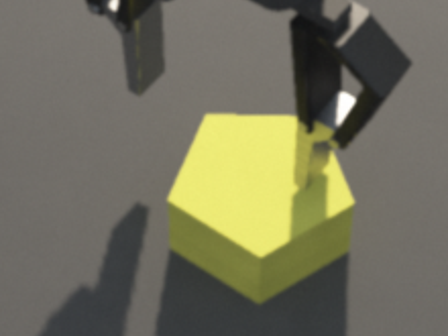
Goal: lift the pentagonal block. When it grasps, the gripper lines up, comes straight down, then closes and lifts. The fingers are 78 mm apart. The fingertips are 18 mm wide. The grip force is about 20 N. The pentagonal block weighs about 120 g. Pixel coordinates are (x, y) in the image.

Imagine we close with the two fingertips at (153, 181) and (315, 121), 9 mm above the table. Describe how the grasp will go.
It slips out as the fingers close.
